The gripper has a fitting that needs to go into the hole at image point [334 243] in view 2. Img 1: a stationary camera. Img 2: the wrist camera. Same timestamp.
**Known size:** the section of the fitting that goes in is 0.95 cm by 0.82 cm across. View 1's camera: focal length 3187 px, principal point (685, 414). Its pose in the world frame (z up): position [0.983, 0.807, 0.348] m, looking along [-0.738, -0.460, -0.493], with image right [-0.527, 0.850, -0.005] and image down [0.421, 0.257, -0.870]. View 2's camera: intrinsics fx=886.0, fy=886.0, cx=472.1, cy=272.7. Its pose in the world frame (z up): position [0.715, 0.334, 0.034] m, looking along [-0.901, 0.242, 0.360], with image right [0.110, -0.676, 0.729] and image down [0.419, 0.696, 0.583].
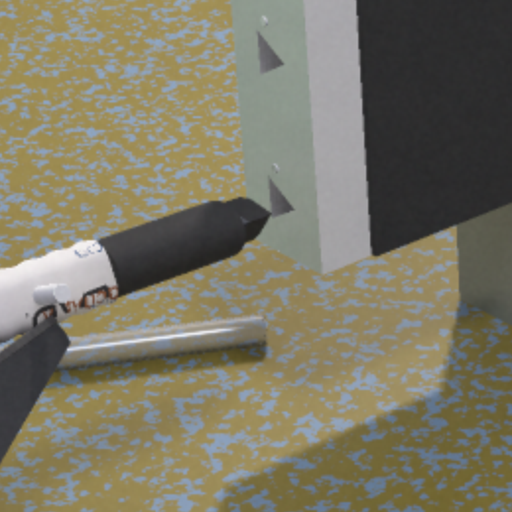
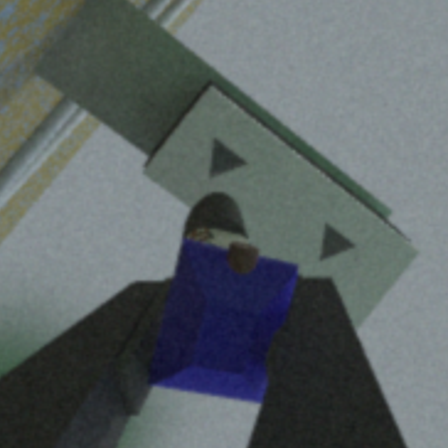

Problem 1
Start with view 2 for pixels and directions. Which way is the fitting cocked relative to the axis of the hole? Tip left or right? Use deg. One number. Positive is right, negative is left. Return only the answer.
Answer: -1
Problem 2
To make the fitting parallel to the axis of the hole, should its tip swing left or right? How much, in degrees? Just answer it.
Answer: right, 1°
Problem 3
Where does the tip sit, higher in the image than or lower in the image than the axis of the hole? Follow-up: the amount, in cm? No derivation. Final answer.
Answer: higher, 0.88 cm
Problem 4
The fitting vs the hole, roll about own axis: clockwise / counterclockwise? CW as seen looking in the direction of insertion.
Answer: counterclockwise
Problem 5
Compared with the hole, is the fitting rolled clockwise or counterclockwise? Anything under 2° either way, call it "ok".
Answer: counterclockwise
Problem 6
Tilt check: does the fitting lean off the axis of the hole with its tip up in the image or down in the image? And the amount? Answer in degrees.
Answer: up, 1°
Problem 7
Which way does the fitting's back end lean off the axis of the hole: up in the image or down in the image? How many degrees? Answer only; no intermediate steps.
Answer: down, 1°
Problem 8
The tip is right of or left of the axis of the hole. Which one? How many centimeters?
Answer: left, 2.92 cm
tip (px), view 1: (260, 214)
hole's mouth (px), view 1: (267, 56)
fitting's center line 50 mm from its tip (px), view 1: (58, 286)
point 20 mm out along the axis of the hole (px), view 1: (189, 83)
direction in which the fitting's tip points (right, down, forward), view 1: [0.73, -0.32, 0.61]
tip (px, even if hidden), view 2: (211, 224)
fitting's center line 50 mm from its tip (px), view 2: (218, 278)
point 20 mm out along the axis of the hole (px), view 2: (345, 260)
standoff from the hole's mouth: 1.34 cm
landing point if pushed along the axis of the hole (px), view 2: (211, 214)
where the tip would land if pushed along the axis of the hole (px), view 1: (311, 195)
